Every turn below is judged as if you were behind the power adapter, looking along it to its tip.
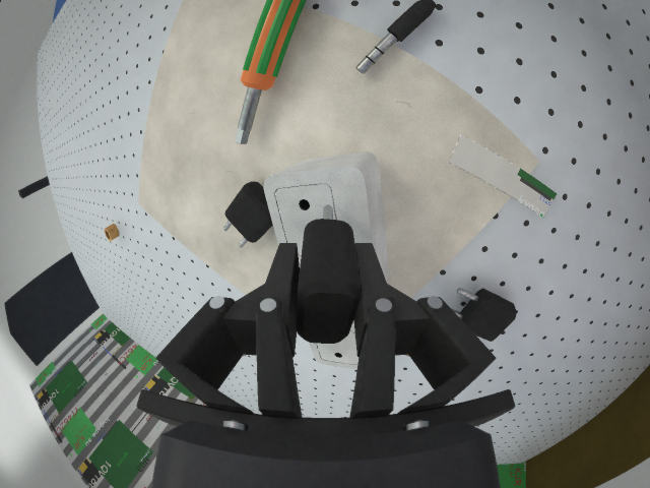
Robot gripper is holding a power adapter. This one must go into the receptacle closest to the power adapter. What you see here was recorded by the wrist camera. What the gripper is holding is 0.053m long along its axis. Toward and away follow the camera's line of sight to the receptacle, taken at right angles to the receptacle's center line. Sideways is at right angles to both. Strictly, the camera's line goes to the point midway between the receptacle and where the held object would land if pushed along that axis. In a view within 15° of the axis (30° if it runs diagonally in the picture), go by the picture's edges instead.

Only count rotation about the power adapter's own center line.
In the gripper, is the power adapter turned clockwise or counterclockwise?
clockwise
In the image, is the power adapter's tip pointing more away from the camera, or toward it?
away
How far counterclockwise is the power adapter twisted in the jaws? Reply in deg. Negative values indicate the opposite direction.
-6
